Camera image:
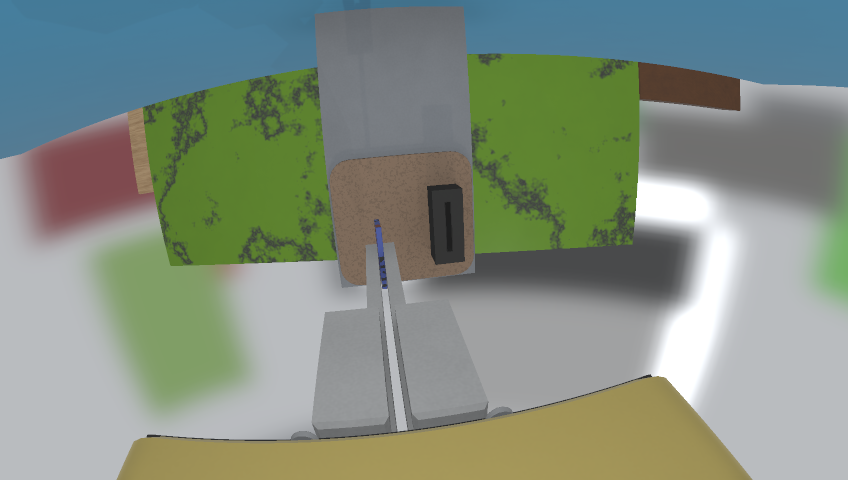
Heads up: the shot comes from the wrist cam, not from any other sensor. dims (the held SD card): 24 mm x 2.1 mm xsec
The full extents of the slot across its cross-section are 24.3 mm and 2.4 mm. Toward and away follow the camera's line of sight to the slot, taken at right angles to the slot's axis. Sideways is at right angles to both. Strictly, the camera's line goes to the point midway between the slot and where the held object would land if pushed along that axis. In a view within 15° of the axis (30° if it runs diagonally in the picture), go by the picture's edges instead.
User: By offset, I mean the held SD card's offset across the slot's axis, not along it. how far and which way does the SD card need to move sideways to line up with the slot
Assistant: 33.3 mm right
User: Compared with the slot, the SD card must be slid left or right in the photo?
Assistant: Right
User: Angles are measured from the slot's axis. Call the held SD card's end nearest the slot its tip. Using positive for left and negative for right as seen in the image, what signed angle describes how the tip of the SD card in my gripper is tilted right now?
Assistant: 3°
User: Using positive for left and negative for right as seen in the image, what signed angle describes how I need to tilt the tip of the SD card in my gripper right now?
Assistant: -3°
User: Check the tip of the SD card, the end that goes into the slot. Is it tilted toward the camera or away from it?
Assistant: Away from it
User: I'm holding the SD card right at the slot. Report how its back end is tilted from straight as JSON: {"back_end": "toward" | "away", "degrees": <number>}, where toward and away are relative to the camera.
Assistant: {"back_end": "toward", "degrees": 8}
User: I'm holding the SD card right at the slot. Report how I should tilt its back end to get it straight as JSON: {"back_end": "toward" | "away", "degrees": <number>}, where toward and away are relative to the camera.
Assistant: {"back_end": "away", "degrees": 8}
